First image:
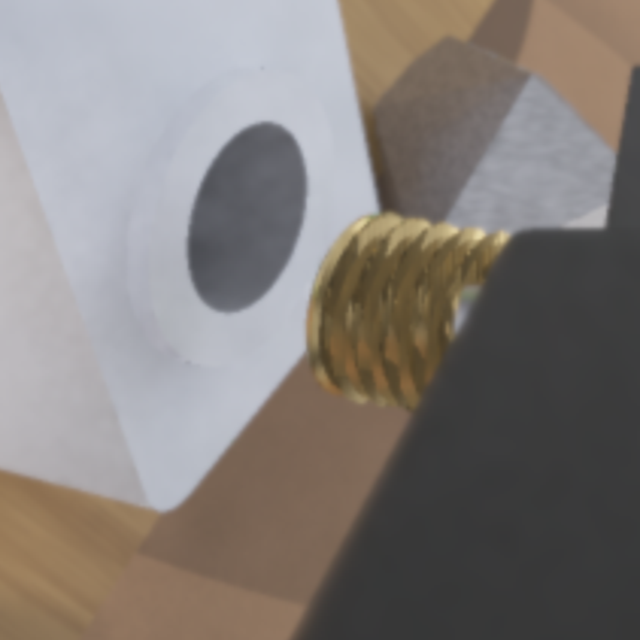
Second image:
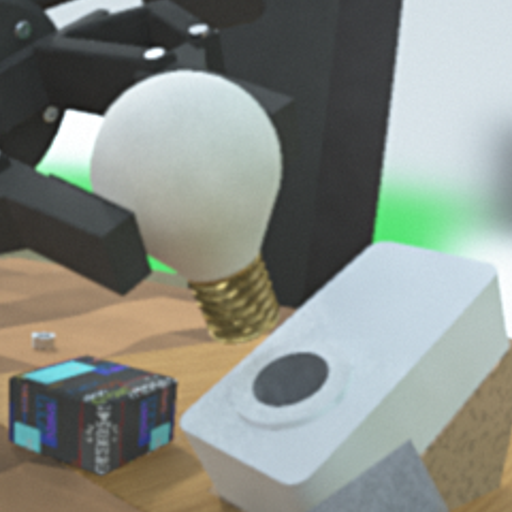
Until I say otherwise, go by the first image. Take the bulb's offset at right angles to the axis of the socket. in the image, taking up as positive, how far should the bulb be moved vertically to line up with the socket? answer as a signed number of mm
+6 mm
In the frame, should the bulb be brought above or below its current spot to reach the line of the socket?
Above
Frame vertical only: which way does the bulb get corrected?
Toward the top
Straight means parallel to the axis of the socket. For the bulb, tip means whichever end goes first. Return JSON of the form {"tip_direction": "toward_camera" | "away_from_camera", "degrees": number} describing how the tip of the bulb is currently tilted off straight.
{"tip_direction": "away_from_camera", "degrees": 2}
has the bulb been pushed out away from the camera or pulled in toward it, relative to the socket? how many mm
pulled in toward the camera, 4 mm
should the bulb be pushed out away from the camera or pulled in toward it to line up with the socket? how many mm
pushed out away from the camera, 4 mm
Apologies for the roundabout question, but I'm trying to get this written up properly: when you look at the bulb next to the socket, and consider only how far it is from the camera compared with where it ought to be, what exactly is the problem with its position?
It's too close to the camera
